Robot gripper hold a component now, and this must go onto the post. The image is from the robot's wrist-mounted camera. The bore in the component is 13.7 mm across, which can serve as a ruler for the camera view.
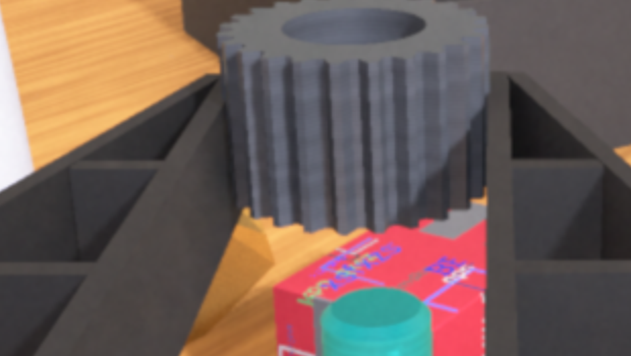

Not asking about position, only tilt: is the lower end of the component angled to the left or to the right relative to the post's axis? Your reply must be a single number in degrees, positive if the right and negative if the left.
0
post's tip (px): (376, 306)
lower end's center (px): (361, 183)
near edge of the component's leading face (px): (362, 229)
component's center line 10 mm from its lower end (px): (356, 87)
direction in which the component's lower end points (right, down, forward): [0.01, 0.93, 0.36]
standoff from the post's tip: 13 mm
